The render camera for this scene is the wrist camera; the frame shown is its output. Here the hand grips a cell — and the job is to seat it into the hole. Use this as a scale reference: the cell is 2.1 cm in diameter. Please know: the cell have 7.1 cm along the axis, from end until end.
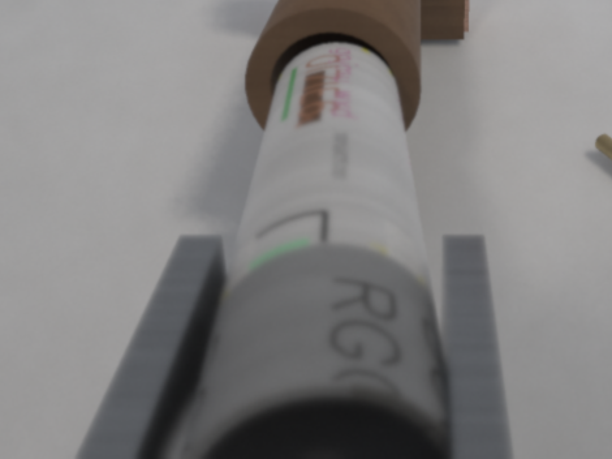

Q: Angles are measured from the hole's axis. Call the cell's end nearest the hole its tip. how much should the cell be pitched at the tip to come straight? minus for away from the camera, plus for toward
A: +7°

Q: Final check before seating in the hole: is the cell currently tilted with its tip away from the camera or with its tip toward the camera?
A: It is tilted with its tip 7° away from the camera.

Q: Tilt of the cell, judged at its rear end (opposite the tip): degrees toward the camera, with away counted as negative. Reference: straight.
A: 7°

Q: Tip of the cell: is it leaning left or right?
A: Left.

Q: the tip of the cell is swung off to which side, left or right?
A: left

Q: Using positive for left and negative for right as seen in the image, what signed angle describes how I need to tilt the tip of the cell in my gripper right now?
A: -4°

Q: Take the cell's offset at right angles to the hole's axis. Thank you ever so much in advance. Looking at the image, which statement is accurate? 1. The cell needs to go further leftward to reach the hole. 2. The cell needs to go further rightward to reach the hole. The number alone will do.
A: 1

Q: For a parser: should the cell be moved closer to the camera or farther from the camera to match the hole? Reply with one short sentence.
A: It should be moved farther from the camera.
